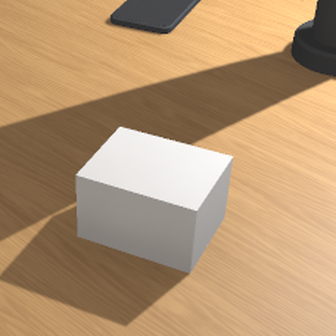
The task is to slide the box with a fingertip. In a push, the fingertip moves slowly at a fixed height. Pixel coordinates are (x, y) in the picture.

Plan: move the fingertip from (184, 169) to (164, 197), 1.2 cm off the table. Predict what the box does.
It slides along with almost no turn.
